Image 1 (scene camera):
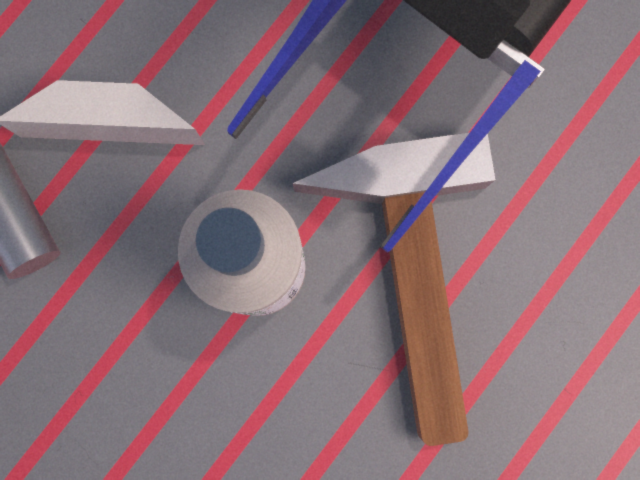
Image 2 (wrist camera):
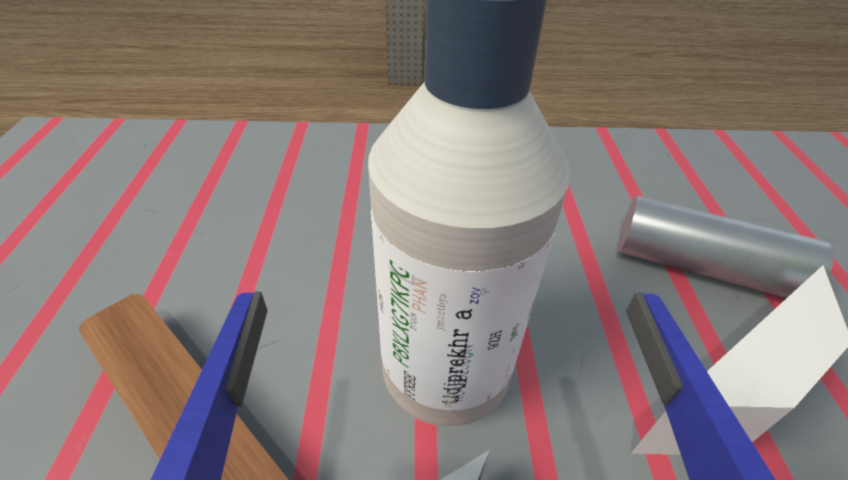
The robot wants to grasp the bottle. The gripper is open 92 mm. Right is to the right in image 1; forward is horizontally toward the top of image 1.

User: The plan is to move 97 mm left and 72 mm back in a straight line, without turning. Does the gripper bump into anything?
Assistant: Yes.
